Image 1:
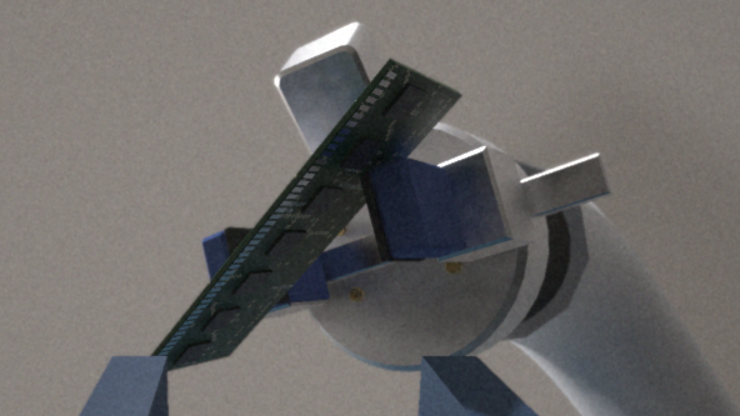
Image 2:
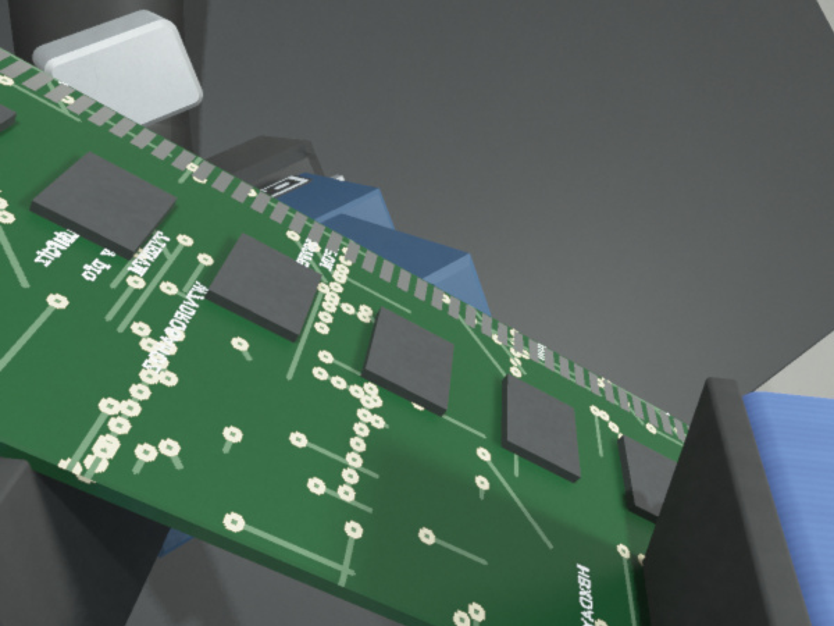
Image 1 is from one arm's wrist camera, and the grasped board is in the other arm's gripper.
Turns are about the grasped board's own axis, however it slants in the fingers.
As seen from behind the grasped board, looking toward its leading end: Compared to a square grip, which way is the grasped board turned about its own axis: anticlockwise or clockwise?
Clockwise
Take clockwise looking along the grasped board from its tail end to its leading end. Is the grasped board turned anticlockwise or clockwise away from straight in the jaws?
Clockwise
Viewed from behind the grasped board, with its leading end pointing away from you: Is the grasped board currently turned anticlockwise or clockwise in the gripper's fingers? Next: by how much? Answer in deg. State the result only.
27 degrees clockwise
